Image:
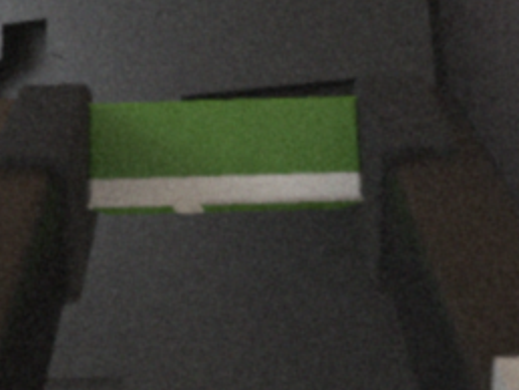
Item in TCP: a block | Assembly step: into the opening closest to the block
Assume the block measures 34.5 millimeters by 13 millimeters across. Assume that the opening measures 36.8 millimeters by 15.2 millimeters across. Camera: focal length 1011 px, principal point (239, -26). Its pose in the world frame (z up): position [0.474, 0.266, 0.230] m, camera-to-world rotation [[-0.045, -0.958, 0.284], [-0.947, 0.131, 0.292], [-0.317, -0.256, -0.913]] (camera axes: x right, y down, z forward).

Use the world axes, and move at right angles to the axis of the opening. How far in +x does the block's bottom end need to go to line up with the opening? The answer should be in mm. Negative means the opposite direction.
9.3

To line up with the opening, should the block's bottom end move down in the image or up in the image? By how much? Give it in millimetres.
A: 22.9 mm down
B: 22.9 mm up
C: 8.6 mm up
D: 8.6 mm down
C

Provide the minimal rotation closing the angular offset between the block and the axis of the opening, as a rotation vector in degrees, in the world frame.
[-19, 1, 0]

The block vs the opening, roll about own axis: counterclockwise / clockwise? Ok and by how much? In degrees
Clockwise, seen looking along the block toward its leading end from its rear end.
clockwise, 1 deg

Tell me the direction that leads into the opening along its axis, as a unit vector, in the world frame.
[0.00, 0.00, -1.00]

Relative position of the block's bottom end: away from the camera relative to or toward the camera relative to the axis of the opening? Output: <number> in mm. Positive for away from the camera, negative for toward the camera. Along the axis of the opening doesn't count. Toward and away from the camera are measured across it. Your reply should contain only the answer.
-3.3

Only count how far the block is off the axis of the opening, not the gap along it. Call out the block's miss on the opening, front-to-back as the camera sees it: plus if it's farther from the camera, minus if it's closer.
-3.3 mm

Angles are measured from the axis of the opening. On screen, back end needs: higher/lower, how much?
Lower, 6°

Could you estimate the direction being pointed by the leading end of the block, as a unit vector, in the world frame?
[0.02, 0.33, -0.94]

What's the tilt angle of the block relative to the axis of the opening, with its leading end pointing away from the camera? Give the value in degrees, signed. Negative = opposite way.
18

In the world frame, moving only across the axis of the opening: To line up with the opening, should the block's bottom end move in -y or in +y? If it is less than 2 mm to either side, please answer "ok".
ok

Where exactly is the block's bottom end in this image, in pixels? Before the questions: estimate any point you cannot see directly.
(224, 167)

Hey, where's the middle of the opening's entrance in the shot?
(278, 128)

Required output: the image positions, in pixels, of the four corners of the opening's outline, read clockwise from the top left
(180, 95), (376, 75), (383, 163), (183, 178)

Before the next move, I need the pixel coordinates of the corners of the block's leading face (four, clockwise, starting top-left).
(112, 130), (334, 124), (339, 204), (112, 211)

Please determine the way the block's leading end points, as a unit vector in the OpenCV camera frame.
[-0.01, 0.27, 0.96]

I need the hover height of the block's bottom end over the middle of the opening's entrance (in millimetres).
29.5 mm

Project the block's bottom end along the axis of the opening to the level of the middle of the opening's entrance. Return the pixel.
(280, 180)
